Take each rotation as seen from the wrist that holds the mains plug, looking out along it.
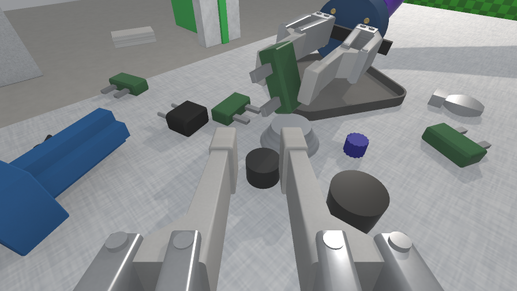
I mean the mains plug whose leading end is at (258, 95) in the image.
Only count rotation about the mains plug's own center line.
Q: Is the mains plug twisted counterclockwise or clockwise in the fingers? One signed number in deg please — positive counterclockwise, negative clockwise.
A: -27.6

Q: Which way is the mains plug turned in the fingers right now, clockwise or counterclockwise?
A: clockwise

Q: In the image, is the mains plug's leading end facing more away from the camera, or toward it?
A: toward
